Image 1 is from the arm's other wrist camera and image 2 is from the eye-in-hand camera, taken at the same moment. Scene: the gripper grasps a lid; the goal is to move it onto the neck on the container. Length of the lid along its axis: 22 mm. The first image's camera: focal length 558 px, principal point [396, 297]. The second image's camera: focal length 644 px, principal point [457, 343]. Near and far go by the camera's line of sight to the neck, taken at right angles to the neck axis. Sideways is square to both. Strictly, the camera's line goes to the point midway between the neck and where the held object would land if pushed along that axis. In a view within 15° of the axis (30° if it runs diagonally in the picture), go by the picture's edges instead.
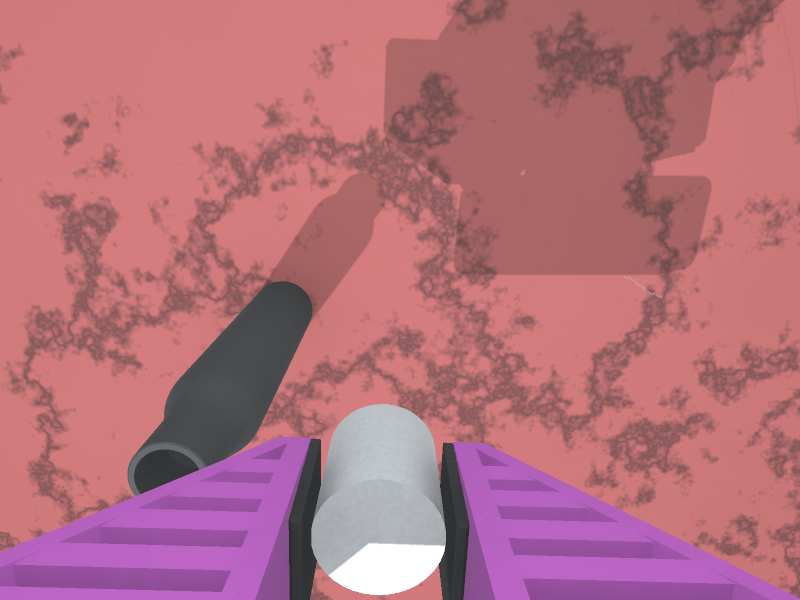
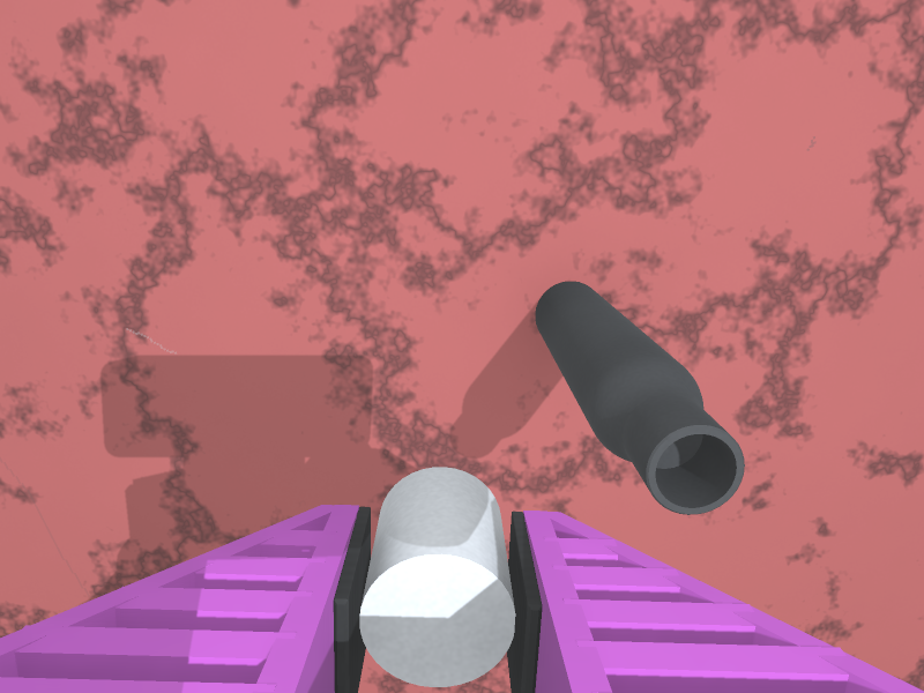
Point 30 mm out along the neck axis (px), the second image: [802, 603]
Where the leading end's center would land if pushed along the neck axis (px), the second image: [440, 514]
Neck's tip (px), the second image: [696, 471]
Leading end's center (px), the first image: [382, 451]
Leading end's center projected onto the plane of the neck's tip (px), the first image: [382, 444]
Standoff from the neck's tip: 2.2 mm
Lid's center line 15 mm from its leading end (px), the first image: [379, 506]
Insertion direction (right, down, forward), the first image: [0.00, -0.26, 0.97]
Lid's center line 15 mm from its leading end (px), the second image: [438, 585]
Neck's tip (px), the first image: [168, 479]
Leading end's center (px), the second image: [440, 521]
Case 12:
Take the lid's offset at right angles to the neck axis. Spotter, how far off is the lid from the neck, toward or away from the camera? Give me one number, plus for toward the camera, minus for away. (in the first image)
+20.1 mm
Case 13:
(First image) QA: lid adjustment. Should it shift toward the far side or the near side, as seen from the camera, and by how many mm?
Far side, 20.1 mm
